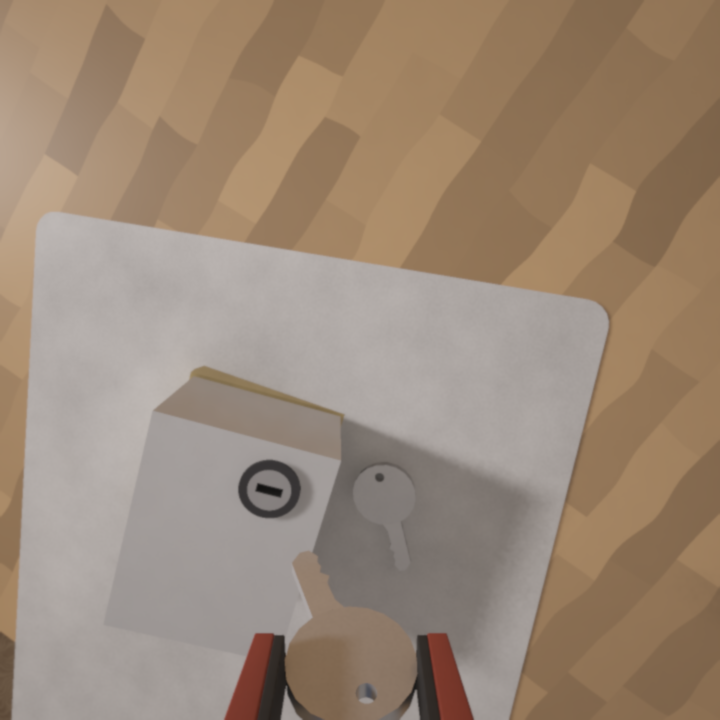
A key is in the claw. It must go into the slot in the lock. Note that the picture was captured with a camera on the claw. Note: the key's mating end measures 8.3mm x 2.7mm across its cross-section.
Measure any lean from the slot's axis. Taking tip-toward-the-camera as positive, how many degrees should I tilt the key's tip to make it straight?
-1.5 degrees
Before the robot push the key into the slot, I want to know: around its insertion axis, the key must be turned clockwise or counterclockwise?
Clockwise
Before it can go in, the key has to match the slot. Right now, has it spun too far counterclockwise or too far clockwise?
counterclockwise
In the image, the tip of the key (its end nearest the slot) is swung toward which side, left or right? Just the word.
left
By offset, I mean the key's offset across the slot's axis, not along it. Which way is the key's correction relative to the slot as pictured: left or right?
Left
